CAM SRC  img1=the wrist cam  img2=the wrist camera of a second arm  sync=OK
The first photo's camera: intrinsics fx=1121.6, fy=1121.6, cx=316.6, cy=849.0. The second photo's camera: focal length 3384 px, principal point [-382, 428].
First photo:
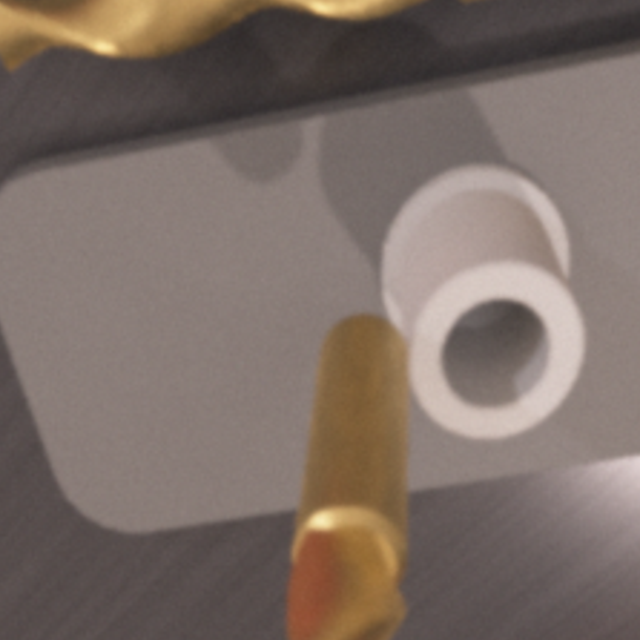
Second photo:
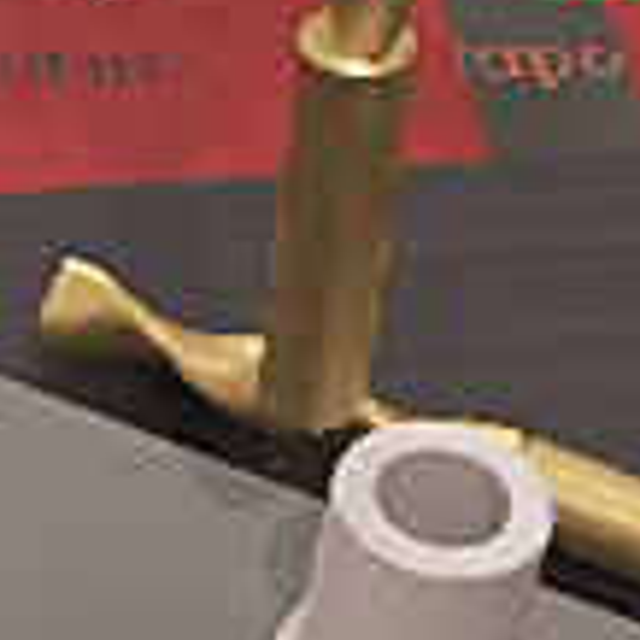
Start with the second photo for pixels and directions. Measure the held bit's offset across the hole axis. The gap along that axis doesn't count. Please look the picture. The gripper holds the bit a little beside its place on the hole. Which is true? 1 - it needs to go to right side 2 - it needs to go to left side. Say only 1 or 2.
1
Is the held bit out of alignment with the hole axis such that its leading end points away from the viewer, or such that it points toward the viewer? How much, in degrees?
1.2 degrees toward
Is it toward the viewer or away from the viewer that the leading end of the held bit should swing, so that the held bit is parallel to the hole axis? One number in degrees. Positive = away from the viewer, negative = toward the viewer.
1.2
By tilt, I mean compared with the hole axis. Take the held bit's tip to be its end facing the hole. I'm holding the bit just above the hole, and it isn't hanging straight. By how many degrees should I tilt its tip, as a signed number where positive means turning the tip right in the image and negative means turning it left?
-3.1°
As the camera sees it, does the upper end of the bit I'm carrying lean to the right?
No
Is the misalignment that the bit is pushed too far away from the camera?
Yes
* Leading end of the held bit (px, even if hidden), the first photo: [364, 355]
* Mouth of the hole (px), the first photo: [495, 356]
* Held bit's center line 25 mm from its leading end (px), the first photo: [356, 463]
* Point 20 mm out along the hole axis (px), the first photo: [517, 438]
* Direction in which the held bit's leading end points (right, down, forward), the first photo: [0.06, -0.73, 0.69]
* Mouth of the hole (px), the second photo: [443, 495]
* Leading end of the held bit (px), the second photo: [309, 401]
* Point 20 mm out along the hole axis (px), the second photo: [483, 339]
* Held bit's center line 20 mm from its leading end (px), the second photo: [331, 238]
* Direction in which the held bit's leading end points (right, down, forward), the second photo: [0.04, 0.73, 0.68]
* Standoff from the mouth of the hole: 1.9 mm
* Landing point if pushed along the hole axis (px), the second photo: [306, 415]
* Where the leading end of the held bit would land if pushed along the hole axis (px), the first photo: [363, 348]
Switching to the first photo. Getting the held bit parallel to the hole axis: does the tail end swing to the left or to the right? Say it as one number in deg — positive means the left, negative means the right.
-3.3
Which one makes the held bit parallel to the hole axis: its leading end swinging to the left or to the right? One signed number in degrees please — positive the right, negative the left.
-3.3
